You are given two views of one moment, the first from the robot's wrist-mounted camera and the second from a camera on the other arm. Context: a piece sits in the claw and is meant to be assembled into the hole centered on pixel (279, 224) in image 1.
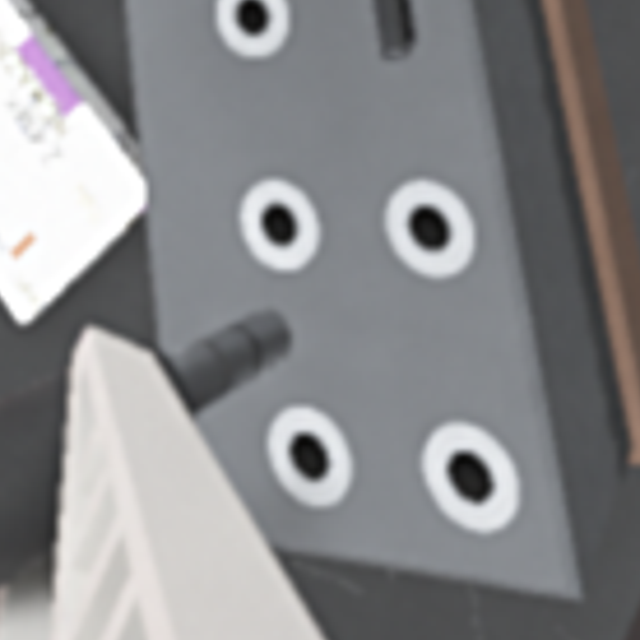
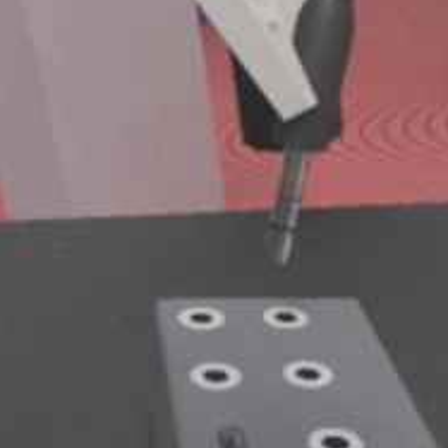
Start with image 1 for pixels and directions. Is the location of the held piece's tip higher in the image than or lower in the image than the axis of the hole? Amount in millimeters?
Lower, 5.7 mm
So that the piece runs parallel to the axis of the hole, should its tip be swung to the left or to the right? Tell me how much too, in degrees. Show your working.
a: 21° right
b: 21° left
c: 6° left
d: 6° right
Tip at (273, 333)
50 mm back along its center line: (25, 474)
If it were straight, that would be at (73, 495)
The difference has a component of 51.4 px to the left
At about 9.15 px/mm, that's 51.4 / 9.15 = 5.6 mm
Its back end leans asin(5.6 / 50) = 6° that way, so its tip points to the right
So: c
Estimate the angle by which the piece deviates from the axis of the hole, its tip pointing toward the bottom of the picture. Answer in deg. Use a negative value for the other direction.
0
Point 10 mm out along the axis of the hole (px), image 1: (254, 239)
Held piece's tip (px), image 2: (275, 260)
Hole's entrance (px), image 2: (308, 374)
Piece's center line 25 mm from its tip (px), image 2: (295, 163)
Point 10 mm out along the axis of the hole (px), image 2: (311, 339)
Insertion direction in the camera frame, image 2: [-0.09, 0.87, 0.49]
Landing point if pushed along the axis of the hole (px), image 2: (266, 361)
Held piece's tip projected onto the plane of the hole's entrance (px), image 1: (345, 275)
